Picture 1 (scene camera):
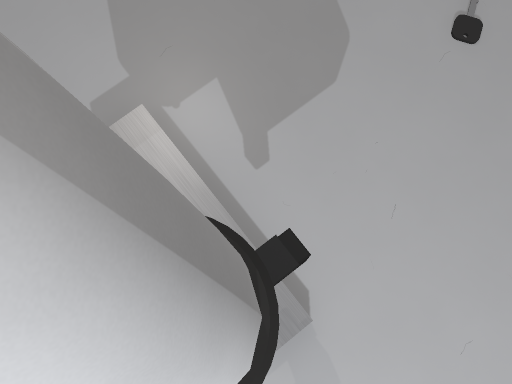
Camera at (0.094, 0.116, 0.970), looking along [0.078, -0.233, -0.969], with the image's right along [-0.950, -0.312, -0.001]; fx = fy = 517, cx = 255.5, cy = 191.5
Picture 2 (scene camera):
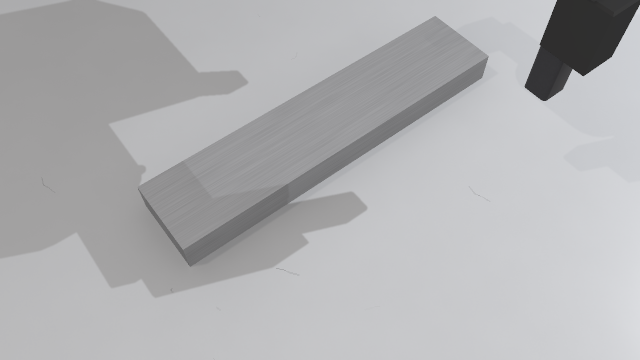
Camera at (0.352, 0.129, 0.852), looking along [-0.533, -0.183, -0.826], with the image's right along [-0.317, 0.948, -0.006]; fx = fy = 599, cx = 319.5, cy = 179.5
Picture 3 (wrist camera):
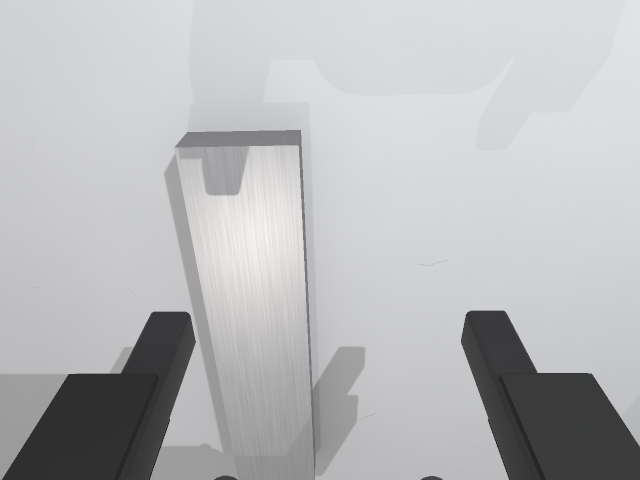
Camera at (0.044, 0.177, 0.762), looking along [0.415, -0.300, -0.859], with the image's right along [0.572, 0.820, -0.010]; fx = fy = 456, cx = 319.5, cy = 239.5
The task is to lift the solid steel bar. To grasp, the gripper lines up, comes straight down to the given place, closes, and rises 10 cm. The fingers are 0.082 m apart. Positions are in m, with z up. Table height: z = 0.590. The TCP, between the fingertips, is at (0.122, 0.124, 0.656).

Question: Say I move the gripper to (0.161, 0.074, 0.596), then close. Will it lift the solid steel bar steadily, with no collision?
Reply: Yes.

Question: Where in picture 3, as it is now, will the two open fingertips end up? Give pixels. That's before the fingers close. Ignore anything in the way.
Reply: (204, 339) and (372, 338)

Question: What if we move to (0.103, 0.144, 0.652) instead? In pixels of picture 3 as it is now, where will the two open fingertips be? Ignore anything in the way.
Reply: (202, 245) and (492, 243)

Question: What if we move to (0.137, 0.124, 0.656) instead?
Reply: (226, 358) and (484, 357)
